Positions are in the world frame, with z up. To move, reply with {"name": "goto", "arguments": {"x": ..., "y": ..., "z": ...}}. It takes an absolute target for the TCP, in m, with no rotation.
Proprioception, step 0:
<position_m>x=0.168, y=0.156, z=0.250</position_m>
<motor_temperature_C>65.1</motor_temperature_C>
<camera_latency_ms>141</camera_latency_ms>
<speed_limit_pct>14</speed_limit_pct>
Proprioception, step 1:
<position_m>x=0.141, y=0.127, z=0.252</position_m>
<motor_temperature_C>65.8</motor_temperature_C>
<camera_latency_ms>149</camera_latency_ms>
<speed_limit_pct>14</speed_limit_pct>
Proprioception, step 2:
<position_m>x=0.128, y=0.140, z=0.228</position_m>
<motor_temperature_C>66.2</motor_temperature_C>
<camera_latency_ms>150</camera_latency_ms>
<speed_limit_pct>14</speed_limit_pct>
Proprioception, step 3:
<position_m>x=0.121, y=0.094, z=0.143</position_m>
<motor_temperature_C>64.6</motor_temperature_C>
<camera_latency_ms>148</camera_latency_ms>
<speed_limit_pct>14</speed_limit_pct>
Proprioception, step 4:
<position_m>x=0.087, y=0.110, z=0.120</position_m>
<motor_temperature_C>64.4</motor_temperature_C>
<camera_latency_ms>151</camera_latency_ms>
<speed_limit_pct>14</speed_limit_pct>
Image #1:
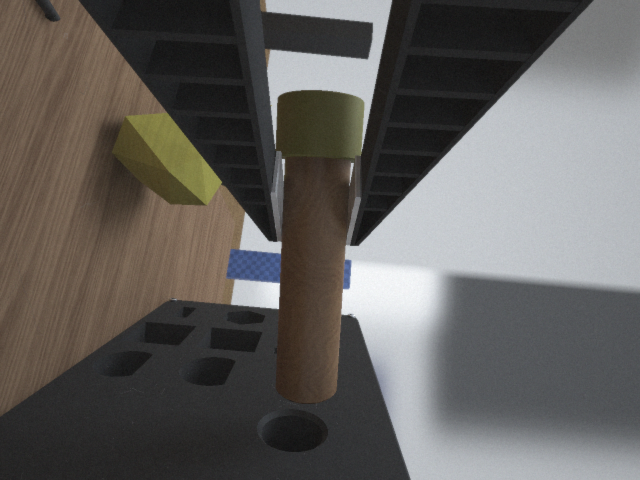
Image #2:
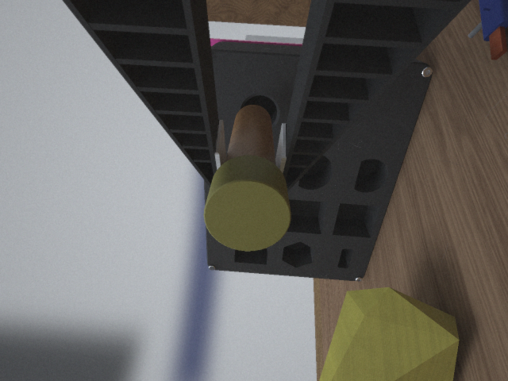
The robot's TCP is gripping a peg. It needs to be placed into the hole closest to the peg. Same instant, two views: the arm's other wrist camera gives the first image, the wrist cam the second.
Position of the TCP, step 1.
x=0.141, y=0.127, z=0.252
